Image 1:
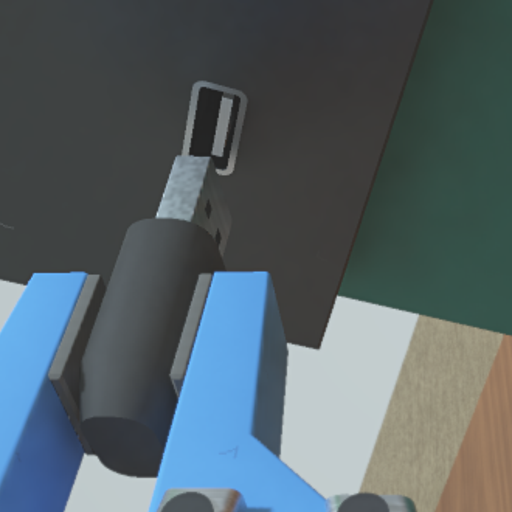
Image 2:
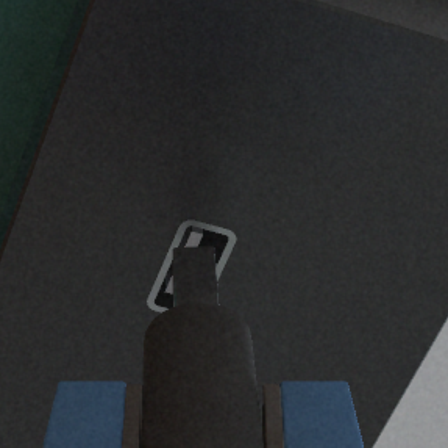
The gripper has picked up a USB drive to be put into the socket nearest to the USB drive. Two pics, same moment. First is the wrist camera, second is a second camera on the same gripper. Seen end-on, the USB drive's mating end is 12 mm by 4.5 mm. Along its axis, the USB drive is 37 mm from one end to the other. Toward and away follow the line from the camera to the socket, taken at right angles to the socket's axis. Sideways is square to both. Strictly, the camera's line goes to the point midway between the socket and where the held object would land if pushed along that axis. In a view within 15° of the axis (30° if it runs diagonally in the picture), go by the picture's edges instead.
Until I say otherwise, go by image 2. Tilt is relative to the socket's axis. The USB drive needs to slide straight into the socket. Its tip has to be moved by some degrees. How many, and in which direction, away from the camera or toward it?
7 degrees, toward the camera.

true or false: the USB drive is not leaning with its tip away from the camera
false

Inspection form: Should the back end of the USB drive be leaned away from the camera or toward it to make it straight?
The back end should be leaned 7° away from the camera.

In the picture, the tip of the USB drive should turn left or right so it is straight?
right

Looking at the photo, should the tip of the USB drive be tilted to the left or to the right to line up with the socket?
To the right.

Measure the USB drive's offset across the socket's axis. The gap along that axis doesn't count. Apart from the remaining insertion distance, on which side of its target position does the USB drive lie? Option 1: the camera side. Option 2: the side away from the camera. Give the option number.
1

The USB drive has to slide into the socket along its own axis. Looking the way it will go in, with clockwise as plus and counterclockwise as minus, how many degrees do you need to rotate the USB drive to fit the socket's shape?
+19°

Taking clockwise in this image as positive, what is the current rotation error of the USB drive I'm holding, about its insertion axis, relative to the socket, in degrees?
-19°

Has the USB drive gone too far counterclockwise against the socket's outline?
Yes
